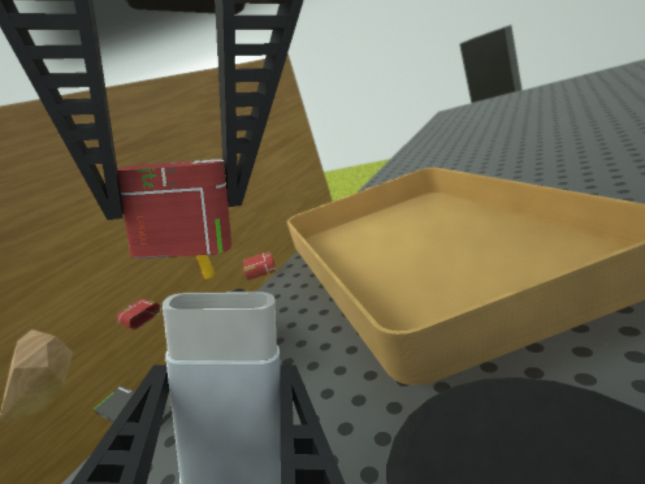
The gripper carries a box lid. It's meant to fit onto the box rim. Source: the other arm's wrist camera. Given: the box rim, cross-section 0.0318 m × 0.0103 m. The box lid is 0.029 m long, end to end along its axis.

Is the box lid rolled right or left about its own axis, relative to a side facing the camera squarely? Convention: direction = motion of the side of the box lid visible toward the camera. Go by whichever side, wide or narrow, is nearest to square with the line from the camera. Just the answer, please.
Left

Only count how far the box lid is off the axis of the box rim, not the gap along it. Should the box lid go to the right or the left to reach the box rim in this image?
The right

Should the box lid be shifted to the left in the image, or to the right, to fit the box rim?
It should be shifted to the right.

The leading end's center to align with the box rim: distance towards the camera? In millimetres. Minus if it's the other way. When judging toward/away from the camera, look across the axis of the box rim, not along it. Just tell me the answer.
26.7

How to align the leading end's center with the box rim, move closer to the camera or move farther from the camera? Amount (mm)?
Closer, 26.7 mm

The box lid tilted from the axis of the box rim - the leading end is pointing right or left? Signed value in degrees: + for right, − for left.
2

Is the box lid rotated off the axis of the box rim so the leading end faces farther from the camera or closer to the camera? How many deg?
0°

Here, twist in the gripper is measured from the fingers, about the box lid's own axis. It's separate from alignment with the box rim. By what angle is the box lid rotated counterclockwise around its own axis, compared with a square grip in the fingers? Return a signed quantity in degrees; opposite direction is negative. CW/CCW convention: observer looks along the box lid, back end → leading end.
-16
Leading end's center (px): x=181, y=250
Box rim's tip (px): x=218, y=300
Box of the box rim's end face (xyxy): [162, 292, 274, 310]
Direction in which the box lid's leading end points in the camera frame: [0.08, 0.97, 0.24]
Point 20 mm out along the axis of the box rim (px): x=213, y=233

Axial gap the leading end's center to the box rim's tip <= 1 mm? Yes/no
No
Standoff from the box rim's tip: 6.9 mm
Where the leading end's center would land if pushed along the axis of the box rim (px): x=183, y=269
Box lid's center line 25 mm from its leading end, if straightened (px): x=174, y=177
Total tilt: 2°
